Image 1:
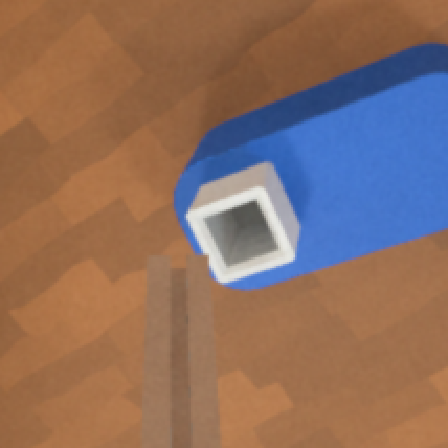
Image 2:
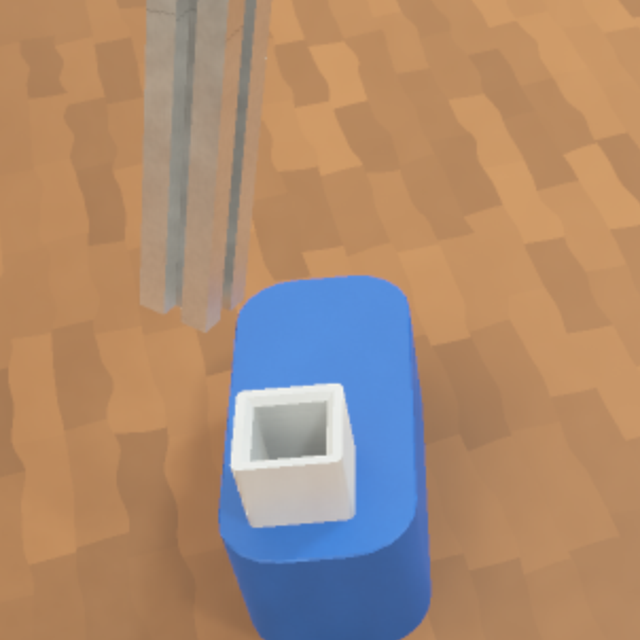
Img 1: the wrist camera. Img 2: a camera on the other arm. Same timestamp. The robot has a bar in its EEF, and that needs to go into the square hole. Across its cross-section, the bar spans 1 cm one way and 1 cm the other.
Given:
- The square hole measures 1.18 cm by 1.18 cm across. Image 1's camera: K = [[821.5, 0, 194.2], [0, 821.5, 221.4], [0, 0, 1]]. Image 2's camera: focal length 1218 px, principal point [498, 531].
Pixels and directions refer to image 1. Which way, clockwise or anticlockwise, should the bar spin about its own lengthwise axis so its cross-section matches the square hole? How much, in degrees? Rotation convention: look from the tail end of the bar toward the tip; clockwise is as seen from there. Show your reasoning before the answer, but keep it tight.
Across its tip, its midline runs from [148, 279] to [208, 277]
Matched to the square hole, that would run from [151, 289] to [205, 267]
So it's rolled about 26° clockwise
=> Anticlockwise, 26 degrees
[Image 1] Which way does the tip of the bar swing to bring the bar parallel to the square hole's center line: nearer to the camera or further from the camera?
Further
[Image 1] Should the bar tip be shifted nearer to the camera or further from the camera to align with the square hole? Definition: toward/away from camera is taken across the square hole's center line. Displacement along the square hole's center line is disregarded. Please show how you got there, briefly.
Image 1: tip at [178, 278], square hole at [240, 236]
Image 2: tip at [192, 301], square hole at [288, 425]
Let g be the gap along the axis, d the offset away from image 1's camera, and s the offset to the right in image 1
s ≈ -7.8 mm
In image 1 it looks 9.8 mm out along the axis: 0.45 g + 0.89 d + 0.05 s = 9.8
In image 2 it looks 19.2 mm out along the axis: 0.71 g - 0.58 d + 0.39 s = 19.2
Solving: g = 28.8 mm, d = -3.1 mm
=> Further
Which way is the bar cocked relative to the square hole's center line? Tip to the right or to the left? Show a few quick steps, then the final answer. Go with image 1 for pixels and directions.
Tip at [178, 278]
30 mm back along its center line: [180, 420]
If it were straight, that would be at [131, 384]
The difference has a component of 58.7 px to the right
At about 7.41 px/mm, that's 58.7 / 7.41 = 7.9 mm
Its tail end leans asin(7.9 / 30) = 15° that way, so its tip points to the left
=> Left
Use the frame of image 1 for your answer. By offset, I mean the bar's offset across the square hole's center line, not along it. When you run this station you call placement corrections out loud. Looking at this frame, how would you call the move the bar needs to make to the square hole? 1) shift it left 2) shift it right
2
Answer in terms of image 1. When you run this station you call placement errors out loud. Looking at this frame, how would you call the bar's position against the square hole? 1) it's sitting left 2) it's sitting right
1
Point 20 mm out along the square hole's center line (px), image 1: [224, 284]
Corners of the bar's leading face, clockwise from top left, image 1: [147, 255], [208, 254], [208, 300], [149, 301]
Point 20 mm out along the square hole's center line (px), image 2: [262, 328]
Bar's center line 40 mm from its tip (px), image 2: [210, 8]
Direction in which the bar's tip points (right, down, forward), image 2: [-0.22, 0.70, 0.68]
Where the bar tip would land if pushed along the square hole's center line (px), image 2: [238, 446]
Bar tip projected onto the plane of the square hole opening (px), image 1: [208, 209]
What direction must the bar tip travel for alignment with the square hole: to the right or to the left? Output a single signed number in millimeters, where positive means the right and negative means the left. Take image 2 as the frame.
8.2
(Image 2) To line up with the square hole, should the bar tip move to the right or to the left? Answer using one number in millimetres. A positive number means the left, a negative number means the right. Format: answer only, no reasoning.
-8.2
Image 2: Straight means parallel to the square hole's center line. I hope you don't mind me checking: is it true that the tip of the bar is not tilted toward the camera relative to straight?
No
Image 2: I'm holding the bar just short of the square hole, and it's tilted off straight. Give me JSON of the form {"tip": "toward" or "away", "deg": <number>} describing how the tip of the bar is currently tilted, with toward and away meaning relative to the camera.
{"tip": "toward", "deg": 2}
